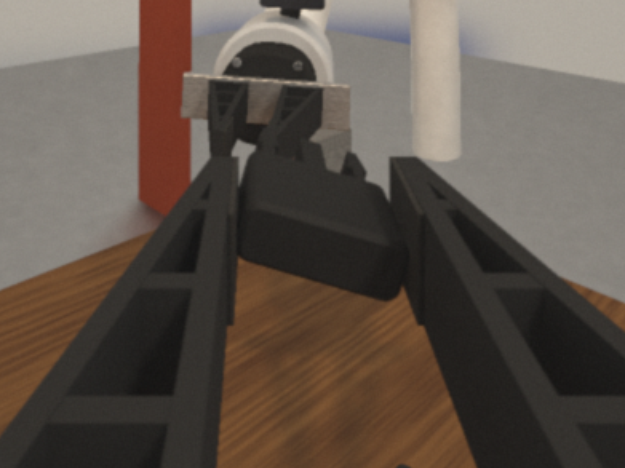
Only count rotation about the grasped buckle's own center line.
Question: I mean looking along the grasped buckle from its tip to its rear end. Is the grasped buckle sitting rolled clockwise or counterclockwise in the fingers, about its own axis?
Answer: Counterclockwise
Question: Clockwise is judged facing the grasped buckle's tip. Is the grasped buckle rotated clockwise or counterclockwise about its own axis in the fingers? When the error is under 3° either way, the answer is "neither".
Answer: Counterclockwise
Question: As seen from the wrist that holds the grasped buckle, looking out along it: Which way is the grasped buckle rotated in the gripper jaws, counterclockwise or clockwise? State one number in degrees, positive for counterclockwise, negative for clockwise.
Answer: -16
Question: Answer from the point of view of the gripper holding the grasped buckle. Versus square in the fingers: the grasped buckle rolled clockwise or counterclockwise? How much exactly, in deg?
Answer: Clockwise, 16°
